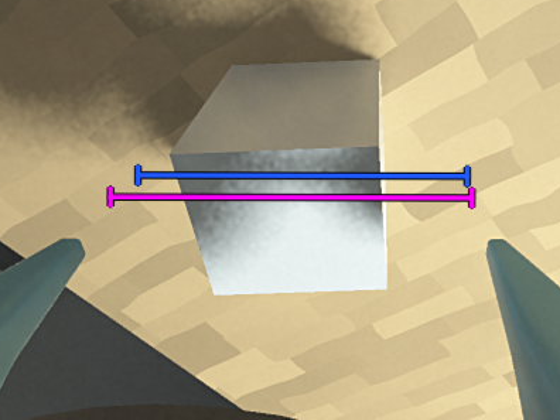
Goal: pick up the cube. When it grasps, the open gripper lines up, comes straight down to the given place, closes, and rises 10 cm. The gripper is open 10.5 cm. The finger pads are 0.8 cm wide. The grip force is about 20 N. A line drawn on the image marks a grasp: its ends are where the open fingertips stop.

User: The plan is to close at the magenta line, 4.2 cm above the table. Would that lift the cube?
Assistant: Yes
